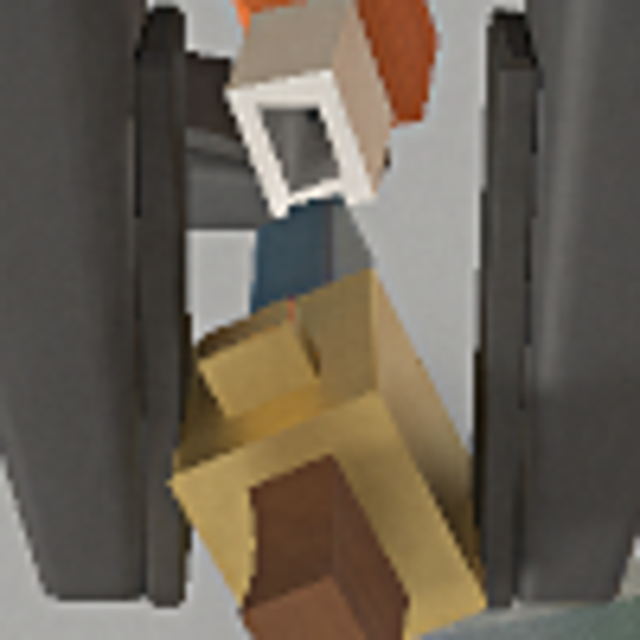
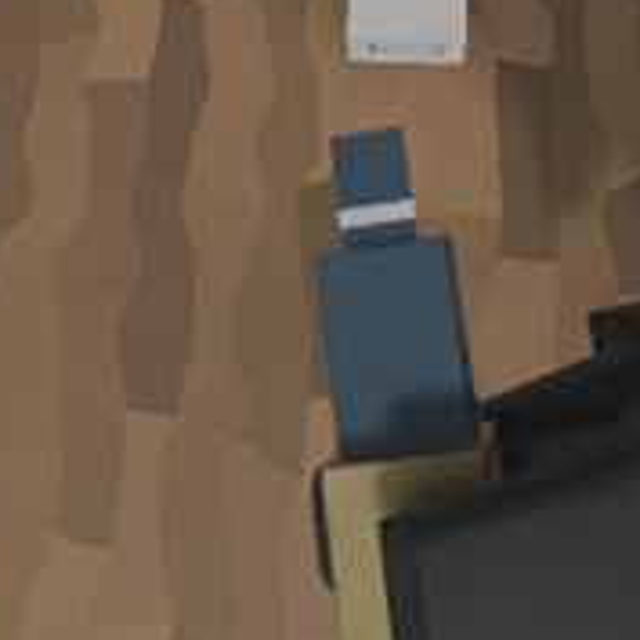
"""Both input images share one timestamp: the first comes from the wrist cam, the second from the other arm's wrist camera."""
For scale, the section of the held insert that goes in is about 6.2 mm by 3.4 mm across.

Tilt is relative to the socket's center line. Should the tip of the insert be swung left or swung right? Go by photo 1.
It should be swung right.
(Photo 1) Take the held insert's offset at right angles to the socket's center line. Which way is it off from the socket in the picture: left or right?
Right
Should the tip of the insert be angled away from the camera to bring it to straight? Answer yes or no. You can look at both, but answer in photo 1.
no
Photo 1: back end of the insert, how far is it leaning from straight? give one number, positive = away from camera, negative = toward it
-14°
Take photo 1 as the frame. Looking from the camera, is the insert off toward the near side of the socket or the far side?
Far side
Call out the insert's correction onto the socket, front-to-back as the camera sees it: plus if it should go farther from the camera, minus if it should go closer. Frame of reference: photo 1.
-1.5 mm
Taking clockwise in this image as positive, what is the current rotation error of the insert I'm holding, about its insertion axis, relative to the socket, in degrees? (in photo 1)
-9°
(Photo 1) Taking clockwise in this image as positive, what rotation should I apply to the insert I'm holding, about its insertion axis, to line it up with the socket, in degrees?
+9°
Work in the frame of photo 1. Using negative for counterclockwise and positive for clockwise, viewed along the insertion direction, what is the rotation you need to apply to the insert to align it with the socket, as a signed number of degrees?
+9°
